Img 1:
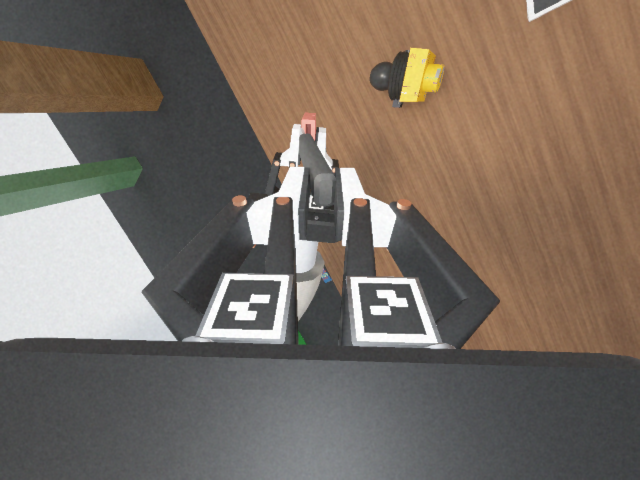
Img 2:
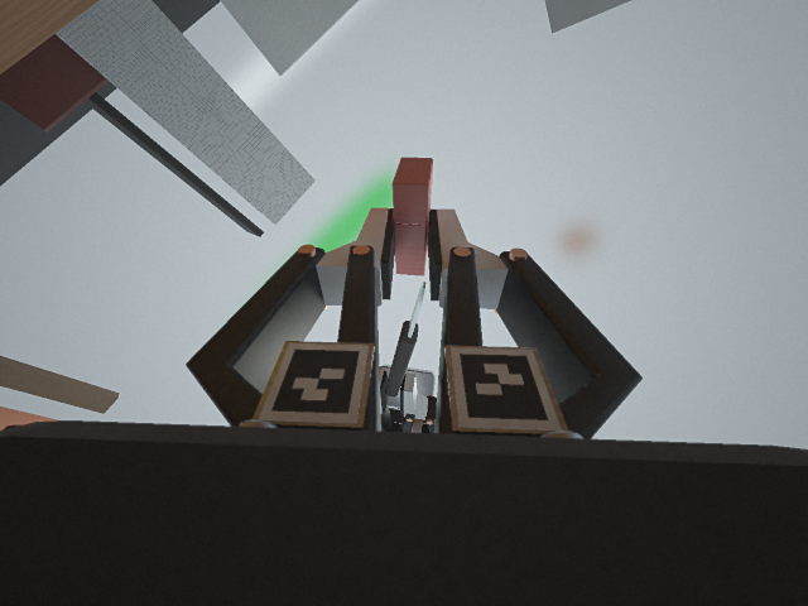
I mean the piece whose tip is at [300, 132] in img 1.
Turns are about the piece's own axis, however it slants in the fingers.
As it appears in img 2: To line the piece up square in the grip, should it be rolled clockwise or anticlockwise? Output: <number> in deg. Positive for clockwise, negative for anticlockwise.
0.0
